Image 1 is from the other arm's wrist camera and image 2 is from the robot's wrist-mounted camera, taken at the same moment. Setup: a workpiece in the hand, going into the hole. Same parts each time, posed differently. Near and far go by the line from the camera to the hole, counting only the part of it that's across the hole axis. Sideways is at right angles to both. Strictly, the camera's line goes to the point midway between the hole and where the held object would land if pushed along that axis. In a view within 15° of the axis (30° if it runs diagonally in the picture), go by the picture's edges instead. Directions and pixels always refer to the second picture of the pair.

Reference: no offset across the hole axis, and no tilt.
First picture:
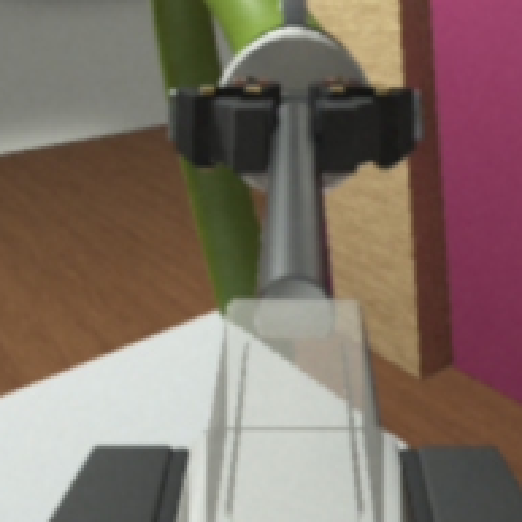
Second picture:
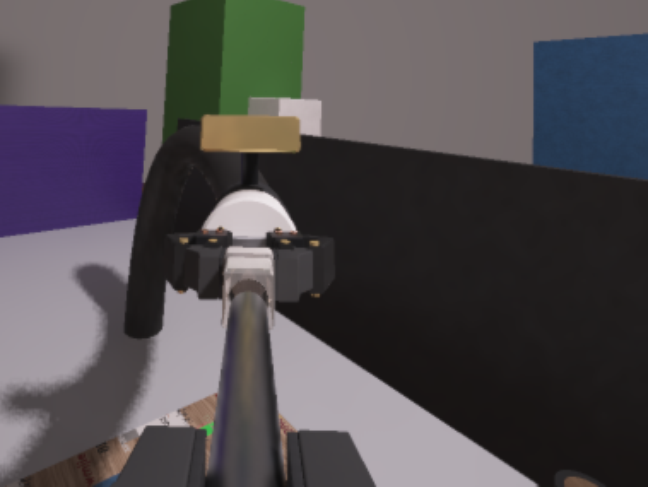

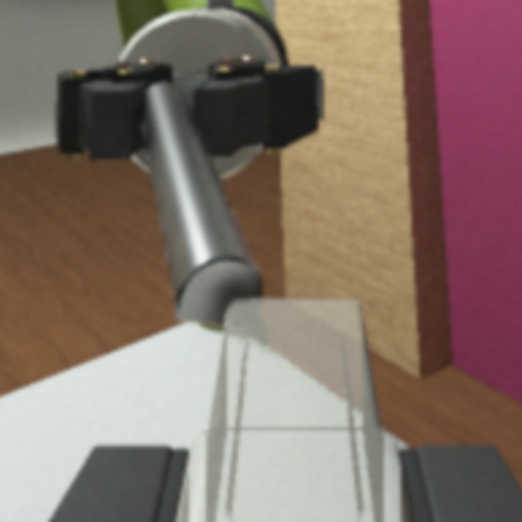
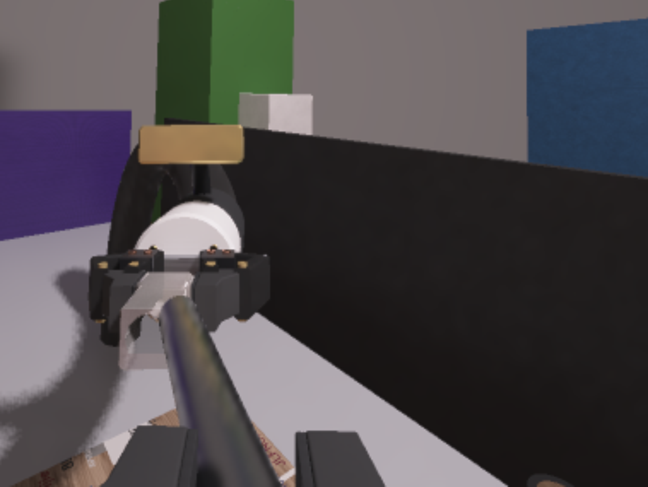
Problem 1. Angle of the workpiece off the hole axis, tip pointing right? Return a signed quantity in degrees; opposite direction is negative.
-15
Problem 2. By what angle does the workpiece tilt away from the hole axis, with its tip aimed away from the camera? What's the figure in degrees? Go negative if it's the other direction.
9
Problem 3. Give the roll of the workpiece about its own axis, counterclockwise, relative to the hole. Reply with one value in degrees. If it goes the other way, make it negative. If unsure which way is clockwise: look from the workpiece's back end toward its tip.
18
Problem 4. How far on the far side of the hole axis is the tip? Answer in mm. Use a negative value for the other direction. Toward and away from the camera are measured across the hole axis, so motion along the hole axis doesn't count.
-12.5
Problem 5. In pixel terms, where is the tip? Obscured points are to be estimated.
(178, 315)
